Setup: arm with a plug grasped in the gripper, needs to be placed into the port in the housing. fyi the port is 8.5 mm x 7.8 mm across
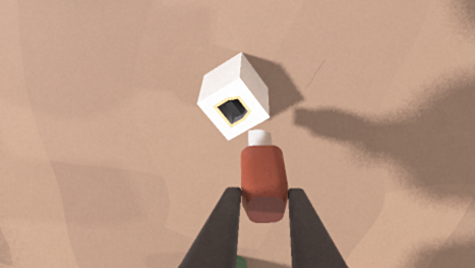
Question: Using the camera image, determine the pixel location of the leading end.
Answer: (259, 139)
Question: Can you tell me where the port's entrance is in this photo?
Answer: (233, 110)
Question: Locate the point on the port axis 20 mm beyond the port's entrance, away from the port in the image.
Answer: (230, 146)
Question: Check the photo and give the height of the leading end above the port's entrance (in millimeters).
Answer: 3 mm
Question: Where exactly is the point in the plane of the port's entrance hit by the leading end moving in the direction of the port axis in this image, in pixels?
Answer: (259, 134)
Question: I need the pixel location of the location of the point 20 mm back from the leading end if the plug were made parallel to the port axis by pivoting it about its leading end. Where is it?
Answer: (260, 178)
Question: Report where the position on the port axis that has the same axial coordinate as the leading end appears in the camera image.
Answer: (233, 115)
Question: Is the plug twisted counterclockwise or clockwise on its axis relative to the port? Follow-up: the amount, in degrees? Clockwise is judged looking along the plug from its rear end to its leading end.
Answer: clockwise, 34°
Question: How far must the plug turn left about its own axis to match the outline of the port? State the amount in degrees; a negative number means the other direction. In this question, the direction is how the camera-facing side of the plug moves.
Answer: 34
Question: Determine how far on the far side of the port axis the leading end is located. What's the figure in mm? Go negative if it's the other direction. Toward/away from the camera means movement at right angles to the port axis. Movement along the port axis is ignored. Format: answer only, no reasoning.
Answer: 9
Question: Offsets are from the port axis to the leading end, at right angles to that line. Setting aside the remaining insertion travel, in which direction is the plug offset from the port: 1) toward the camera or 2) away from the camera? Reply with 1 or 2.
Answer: 2
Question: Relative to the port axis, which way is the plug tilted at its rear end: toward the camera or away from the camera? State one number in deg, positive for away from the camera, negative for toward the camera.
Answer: -1
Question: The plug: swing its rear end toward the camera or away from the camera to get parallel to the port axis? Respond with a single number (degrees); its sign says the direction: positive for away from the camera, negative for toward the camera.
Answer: 1
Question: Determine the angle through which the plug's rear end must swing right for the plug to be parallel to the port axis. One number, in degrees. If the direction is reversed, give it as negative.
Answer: -2
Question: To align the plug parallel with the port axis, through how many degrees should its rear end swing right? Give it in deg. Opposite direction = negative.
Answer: -2
